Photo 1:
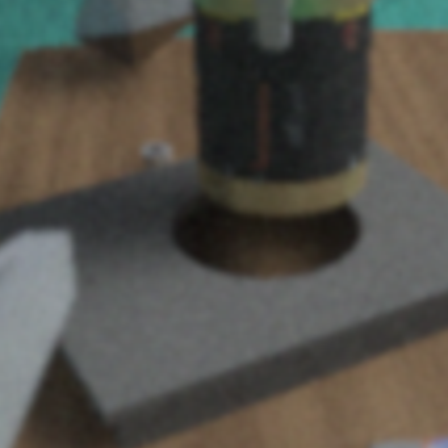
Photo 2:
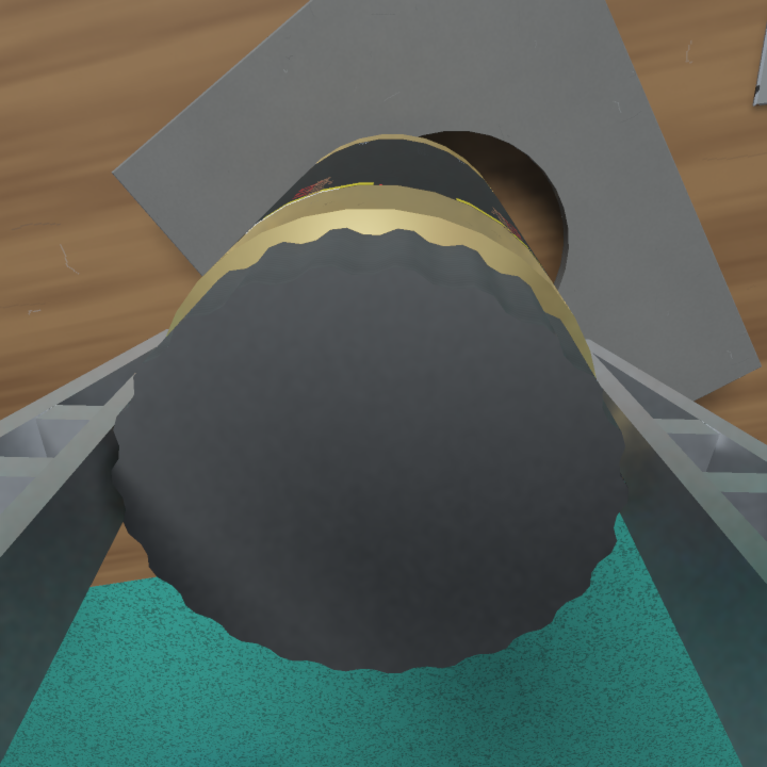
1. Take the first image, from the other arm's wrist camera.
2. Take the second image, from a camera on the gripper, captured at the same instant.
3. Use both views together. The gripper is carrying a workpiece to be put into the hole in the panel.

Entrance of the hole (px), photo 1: (266, 225)
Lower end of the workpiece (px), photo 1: (281, 180)
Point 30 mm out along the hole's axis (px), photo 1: (265, 134)
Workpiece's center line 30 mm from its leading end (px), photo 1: (281, 88)
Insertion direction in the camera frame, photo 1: [-0.03, 0.80, 0.59]
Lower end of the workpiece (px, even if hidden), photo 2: (392, 254)
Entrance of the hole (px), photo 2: (448, 259)
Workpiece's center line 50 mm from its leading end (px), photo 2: (382, 350)
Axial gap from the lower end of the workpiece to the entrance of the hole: 8 mm
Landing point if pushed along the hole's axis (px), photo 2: (391, 245)
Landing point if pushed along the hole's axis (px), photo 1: (281, 202)
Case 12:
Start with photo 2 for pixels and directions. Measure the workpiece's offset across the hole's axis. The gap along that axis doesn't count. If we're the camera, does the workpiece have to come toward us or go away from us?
away from us
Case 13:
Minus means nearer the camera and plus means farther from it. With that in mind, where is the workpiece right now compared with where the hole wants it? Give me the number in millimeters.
-7 mm
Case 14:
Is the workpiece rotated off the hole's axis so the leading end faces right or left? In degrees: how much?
Right, 3°
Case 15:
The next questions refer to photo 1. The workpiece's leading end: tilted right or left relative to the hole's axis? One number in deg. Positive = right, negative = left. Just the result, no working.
0
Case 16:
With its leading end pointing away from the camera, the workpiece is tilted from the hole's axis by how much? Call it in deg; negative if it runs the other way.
-3
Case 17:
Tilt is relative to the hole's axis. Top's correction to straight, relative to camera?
3° toward the camera.
